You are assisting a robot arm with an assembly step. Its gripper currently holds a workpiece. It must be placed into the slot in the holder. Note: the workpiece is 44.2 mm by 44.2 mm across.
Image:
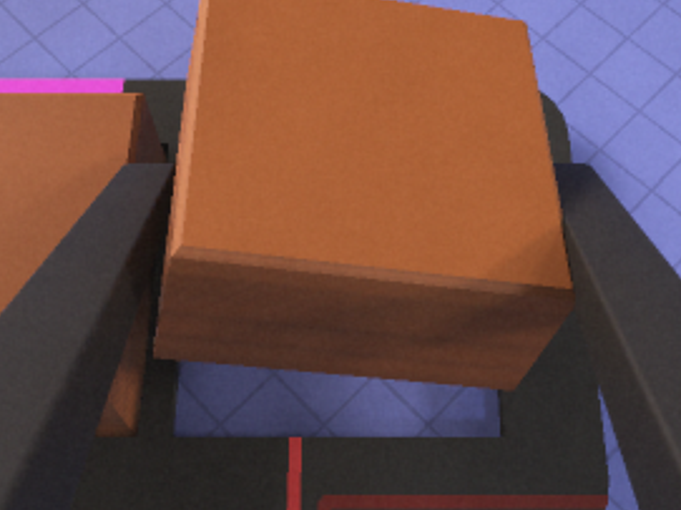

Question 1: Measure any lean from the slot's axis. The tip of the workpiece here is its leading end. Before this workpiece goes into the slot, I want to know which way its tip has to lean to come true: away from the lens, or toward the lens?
Away from the lens
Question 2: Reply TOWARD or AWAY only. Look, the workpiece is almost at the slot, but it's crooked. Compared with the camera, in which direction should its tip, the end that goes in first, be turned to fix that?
AWAY
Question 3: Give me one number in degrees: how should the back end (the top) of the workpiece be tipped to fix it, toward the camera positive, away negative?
+11°
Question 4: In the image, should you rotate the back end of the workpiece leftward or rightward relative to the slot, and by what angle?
Leftward, 14°
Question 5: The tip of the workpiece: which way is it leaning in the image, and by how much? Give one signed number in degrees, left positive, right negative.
14°
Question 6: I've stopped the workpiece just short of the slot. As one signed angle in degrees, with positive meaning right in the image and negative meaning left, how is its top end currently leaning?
14°
